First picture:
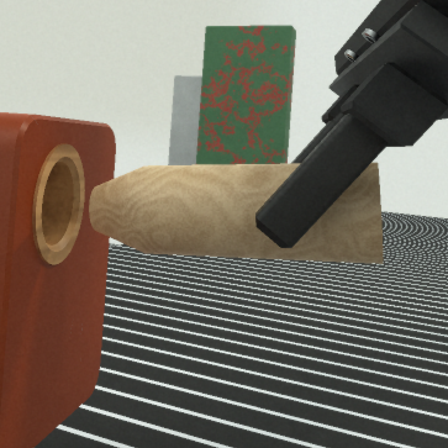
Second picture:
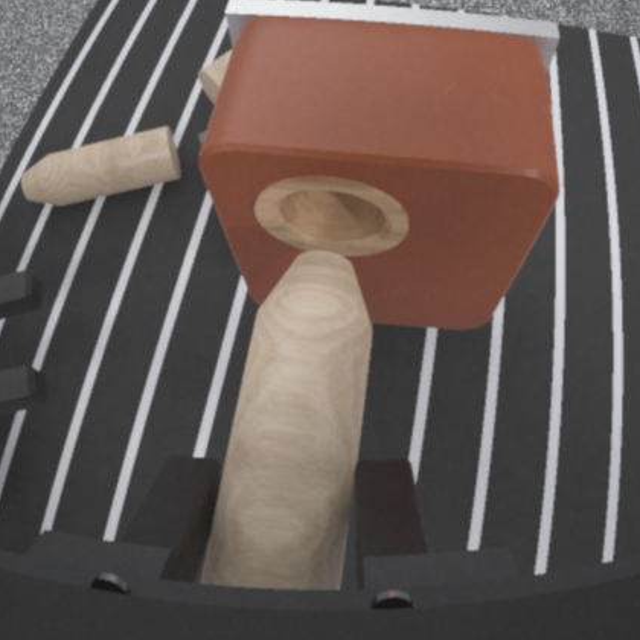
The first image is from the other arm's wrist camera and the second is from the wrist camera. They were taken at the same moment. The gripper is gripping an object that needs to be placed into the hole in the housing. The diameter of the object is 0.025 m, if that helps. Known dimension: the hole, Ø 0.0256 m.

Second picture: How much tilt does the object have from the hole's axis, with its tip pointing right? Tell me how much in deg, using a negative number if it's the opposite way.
1
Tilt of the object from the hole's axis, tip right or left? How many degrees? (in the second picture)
Right, 1°
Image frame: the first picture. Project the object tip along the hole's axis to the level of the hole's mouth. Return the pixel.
(62, 204)
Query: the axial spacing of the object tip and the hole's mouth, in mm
11 mm
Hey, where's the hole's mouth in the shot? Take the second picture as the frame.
(330, 222)
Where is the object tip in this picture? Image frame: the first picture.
(97, 208)
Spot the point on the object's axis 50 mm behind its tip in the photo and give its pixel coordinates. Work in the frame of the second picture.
(287, 484)
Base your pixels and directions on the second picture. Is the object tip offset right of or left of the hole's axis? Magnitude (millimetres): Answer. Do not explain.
0 mm
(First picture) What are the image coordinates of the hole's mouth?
(62, 203)
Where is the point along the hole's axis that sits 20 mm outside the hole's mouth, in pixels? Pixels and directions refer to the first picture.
(124, 211)
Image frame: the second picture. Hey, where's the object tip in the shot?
(324, 266)
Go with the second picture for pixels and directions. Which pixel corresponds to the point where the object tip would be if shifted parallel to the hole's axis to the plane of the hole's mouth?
(330, 222)
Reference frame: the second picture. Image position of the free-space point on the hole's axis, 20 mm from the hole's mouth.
(319, 300)
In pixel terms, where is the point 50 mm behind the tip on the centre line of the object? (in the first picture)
(274, 211)
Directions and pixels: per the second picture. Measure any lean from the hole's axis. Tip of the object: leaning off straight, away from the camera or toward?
Away
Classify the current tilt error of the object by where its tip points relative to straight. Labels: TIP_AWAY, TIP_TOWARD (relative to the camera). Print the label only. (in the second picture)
TIP_AWAY
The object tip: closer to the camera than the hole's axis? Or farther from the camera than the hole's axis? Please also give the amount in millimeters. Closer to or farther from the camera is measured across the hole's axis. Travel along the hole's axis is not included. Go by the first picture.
0 mm
